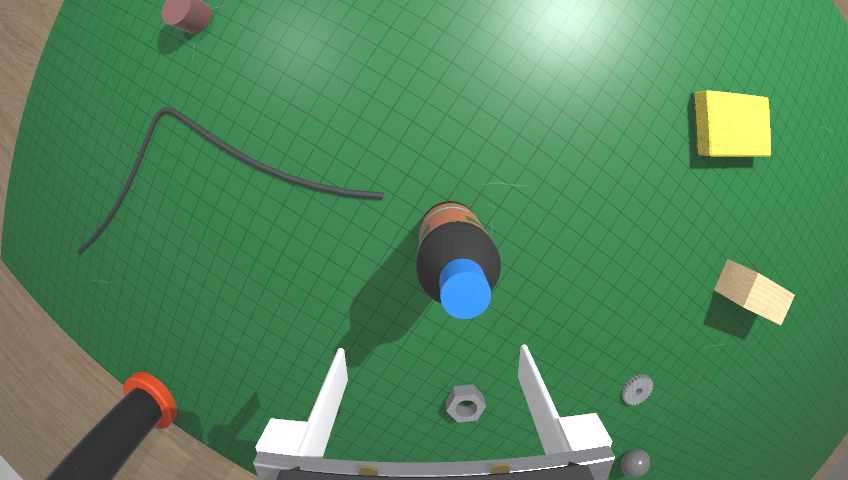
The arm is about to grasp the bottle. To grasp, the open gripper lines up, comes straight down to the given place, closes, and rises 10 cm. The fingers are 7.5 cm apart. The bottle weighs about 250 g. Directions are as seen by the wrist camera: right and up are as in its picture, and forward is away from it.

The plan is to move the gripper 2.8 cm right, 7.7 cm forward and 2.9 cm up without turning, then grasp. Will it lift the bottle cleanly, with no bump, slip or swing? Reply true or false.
true
